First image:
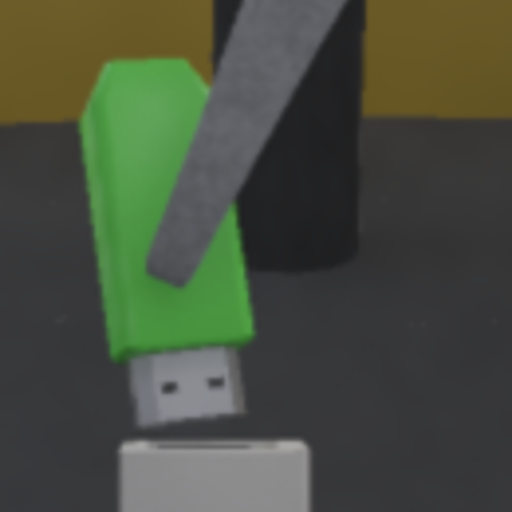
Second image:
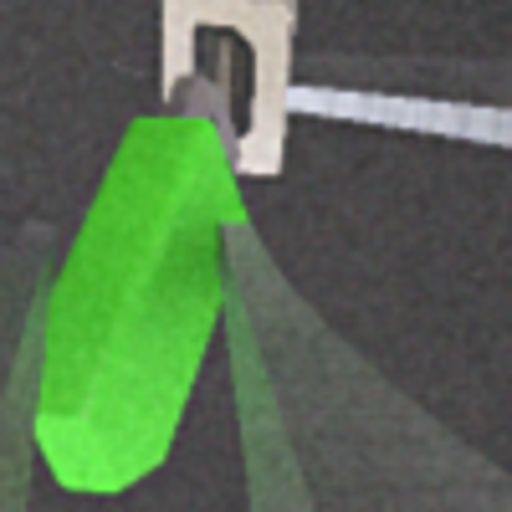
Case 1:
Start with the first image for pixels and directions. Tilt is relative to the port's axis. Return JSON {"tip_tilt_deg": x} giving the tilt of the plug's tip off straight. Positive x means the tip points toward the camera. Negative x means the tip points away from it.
{"tip_tilt_deg": 9.9}
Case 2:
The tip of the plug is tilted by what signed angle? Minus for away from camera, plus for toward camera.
+9.9°
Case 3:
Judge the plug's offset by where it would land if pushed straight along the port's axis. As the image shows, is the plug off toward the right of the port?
No
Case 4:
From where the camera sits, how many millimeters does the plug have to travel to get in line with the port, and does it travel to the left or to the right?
3 mm, to the right
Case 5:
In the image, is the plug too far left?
Yes
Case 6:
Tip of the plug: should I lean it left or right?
Left.
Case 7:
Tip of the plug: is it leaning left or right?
Right.
